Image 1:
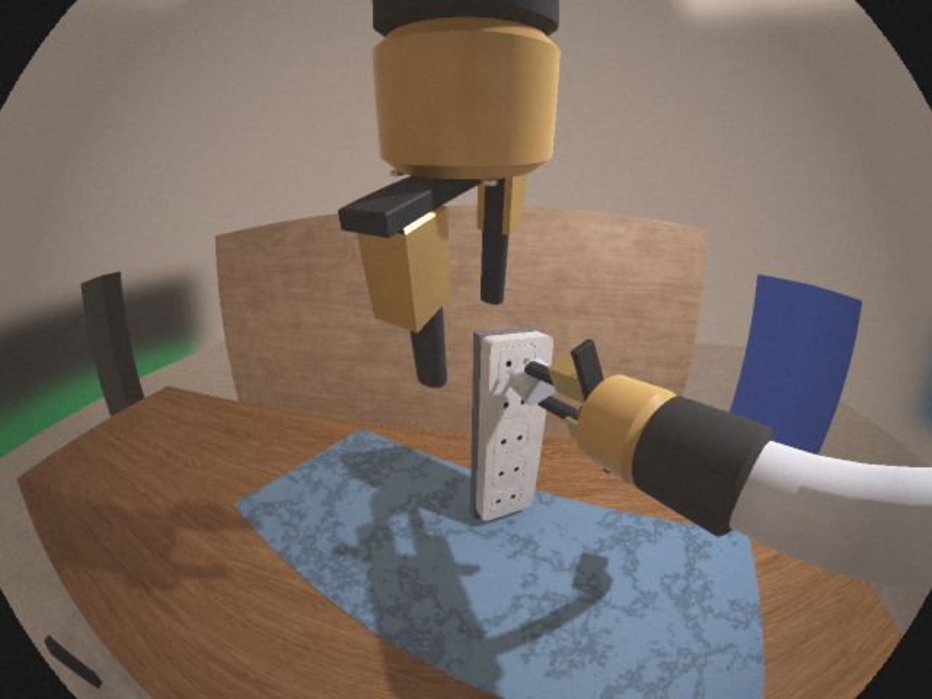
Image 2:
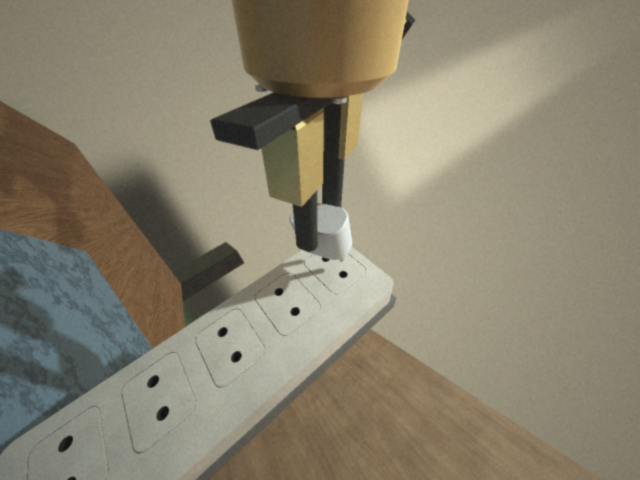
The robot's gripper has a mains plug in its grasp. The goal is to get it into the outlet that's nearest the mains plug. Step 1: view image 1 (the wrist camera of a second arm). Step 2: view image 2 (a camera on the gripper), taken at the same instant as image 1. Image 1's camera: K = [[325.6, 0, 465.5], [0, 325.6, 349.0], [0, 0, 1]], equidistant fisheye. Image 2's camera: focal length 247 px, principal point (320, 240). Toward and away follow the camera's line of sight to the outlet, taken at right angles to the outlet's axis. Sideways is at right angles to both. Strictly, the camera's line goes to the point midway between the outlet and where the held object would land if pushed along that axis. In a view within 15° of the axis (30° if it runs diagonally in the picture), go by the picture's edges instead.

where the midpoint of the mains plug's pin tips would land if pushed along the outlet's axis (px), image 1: (513, 363)
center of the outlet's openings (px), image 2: (334, 266)
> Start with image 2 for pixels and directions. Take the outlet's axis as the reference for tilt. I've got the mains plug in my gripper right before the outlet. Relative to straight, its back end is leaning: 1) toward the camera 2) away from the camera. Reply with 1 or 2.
1
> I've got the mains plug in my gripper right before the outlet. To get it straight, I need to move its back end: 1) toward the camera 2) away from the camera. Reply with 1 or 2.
2
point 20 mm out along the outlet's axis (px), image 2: (333, 248)
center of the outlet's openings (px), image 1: (517, 362)
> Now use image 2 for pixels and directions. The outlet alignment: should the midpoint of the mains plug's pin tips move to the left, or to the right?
right
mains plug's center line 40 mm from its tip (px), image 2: (318, 219)
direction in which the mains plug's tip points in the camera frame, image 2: [0.19, 0.59, 0.78]
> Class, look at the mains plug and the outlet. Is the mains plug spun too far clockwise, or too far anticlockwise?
anticlockwise
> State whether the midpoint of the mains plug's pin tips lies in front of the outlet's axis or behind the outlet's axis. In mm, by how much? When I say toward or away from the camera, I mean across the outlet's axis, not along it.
behind, 3.8 mm
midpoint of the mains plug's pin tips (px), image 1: (517, 365)
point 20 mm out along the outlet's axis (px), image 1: (529, 369)
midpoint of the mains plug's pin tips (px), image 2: (329, 256)
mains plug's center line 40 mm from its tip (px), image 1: (542, 388)
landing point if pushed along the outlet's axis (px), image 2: (329, 262)
